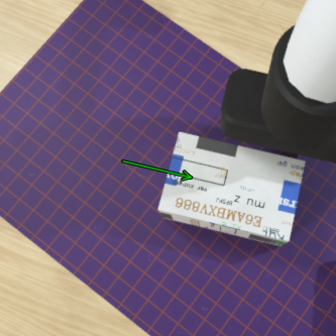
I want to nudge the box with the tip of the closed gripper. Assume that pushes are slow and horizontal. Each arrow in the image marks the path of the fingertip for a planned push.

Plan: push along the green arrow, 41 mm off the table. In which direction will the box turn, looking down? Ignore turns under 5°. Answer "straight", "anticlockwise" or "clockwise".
straight
